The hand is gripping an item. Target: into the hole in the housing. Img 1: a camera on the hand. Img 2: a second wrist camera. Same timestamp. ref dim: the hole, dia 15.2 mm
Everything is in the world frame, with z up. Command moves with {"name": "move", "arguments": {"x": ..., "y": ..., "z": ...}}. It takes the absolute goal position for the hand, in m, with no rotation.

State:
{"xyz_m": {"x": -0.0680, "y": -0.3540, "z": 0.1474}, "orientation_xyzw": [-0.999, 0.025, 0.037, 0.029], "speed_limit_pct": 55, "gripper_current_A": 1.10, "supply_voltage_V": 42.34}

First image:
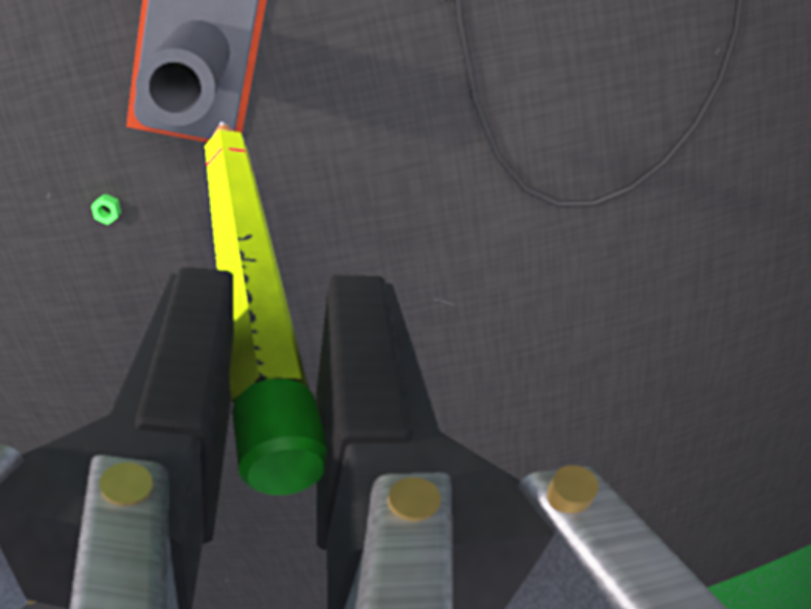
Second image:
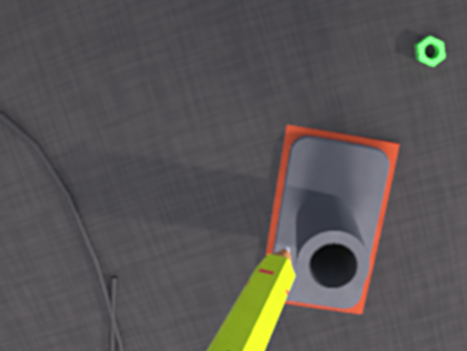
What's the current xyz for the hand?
{"x": -0.0680, "y": -0.3540, "z": 0.1474}

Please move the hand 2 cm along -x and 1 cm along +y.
{"name": "move", "arguments": {"x": -0.0880, "y": -0.3440, "z": 0.1474}}
